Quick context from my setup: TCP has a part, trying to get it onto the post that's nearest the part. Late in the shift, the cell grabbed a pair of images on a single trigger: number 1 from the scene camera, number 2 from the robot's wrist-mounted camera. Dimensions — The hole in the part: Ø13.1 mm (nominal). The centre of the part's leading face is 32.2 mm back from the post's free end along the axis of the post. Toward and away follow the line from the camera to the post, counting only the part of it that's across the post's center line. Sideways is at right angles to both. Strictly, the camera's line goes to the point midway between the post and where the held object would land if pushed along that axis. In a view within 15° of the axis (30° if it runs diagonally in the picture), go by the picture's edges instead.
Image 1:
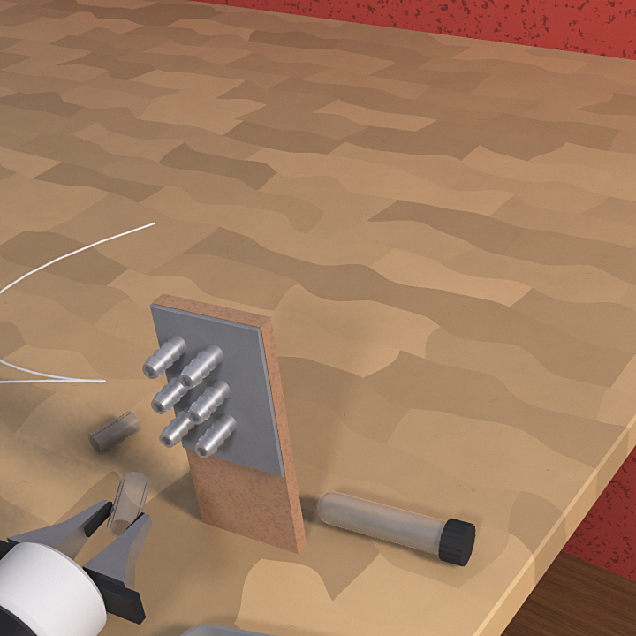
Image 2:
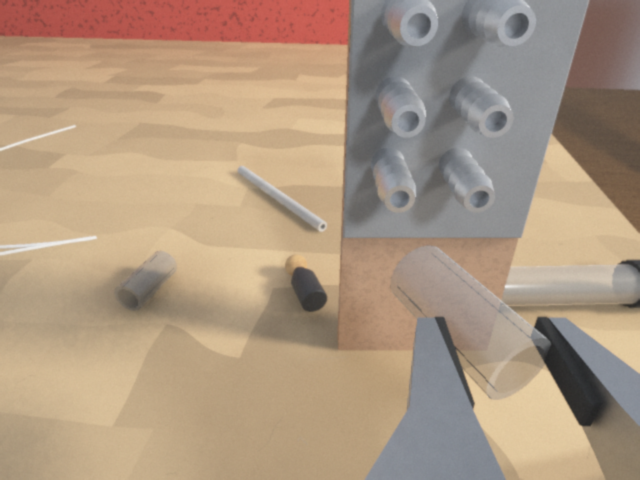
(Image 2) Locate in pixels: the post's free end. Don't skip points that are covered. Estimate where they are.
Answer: [399, 199]

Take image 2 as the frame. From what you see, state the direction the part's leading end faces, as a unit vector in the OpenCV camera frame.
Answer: [-0.42, -0.49, 0.76]

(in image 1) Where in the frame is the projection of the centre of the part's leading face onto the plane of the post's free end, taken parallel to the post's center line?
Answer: [167, 447]

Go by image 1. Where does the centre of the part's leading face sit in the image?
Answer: [135, 482]

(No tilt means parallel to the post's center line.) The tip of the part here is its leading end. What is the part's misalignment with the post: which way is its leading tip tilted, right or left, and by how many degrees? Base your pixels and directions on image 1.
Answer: Left, 19 degrees

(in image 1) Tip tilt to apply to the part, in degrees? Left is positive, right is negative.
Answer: -19°

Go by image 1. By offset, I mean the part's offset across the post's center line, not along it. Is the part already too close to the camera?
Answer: No

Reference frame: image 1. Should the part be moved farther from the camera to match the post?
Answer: No

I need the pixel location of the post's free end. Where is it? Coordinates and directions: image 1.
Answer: [166, 441]

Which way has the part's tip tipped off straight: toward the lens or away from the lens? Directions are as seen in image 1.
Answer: Away from the lens, by 16°.

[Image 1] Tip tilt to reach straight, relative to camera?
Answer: 16° toward the camera.

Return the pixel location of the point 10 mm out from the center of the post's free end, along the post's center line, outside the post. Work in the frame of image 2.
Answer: [405, 214]

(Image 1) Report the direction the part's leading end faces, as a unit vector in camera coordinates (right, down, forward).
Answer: [0.06, -0.58, 0.82]

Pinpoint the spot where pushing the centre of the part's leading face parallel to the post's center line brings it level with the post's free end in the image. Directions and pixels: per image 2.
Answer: [397, 213]

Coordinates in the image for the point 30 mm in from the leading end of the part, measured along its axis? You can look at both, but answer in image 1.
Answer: [124, 520]

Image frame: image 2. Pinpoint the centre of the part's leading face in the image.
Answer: [416, 272]

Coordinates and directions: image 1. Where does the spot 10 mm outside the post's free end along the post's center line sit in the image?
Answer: [156, 451]

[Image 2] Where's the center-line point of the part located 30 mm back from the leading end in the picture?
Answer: [498, 350]
